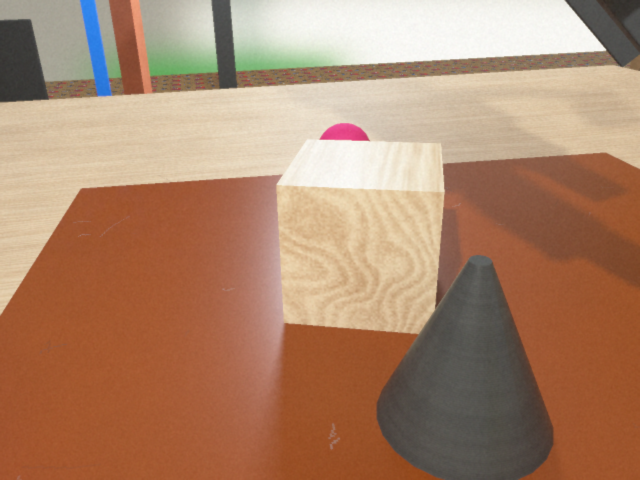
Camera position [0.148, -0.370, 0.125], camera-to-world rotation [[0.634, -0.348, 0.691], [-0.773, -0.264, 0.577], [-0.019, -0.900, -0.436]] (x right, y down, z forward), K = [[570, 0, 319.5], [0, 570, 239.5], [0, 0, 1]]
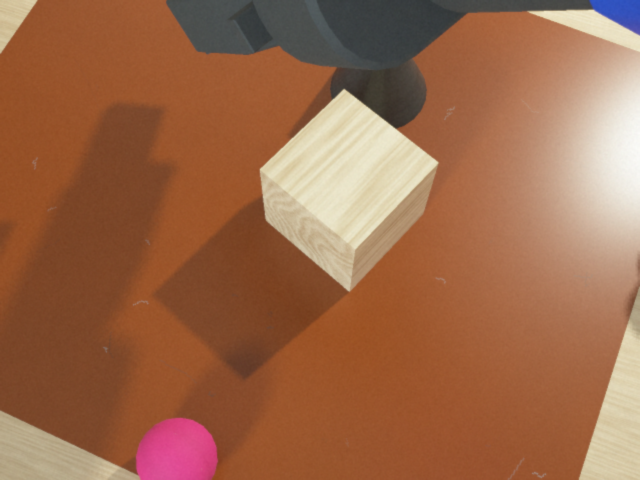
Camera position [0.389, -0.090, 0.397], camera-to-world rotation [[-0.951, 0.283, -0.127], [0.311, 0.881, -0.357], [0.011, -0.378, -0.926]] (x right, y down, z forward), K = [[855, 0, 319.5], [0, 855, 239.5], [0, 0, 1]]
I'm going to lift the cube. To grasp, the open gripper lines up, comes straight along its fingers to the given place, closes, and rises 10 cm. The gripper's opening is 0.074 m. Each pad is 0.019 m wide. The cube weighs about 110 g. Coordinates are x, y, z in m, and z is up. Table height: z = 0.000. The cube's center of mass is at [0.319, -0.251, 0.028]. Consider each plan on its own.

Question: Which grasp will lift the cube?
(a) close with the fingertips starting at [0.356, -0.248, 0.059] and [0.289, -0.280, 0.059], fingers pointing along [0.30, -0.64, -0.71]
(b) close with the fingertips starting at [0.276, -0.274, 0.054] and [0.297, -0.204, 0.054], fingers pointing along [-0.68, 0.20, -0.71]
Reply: (a)

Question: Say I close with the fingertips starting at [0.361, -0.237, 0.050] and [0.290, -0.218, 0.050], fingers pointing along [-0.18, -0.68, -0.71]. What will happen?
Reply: It slips out of the fingers as they lift.

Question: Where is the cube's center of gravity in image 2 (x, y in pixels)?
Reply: [346, 193]

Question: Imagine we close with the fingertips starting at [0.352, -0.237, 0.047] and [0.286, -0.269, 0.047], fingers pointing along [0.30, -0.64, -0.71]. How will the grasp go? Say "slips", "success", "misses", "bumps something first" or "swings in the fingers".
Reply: success

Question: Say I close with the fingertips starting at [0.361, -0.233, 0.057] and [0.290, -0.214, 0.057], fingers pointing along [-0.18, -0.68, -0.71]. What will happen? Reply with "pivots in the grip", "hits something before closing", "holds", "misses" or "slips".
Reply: slips

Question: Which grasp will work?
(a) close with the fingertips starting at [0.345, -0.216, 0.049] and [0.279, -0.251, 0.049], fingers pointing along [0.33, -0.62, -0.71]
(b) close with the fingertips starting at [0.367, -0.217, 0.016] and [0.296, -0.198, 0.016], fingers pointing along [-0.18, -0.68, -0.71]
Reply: (a)

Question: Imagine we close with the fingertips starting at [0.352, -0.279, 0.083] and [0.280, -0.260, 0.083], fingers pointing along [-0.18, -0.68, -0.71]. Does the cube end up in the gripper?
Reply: No
